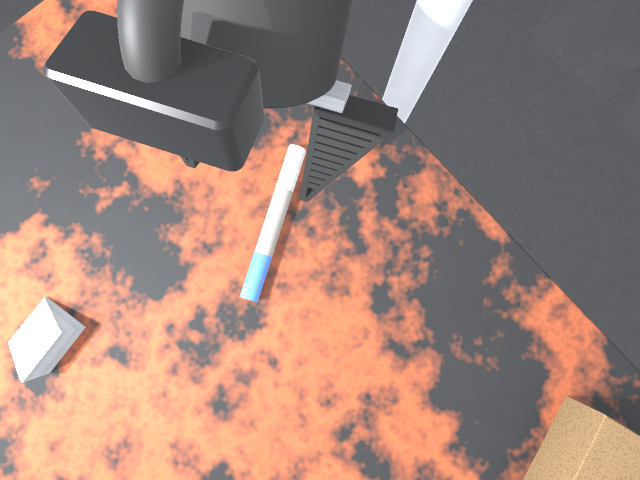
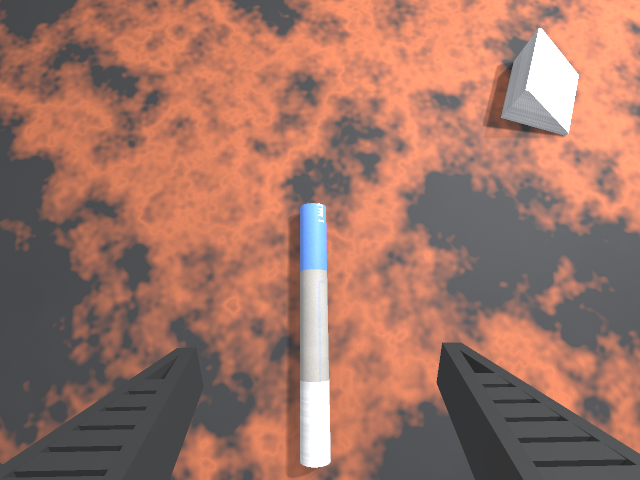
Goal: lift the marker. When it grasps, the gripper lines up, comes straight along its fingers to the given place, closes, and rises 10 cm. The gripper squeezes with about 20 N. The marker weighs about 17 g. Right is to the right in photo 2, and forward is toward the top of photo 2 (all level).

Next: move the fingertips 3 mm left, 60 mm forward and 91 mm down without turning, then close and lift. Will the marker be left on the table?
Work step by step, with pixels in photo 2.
Open fingertips: (258, 234) and (370, 232)
Their height above the table: 20 mm
Way in: clear.
Between the pads: nothing. They close 1 mm short of it.
Answer: Yes

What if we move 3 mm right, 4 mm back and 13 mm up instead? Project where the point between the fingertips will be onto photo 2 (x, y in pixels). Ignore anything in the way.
(332, 391)

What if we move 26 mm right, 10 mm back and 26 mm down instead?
(398, 386)
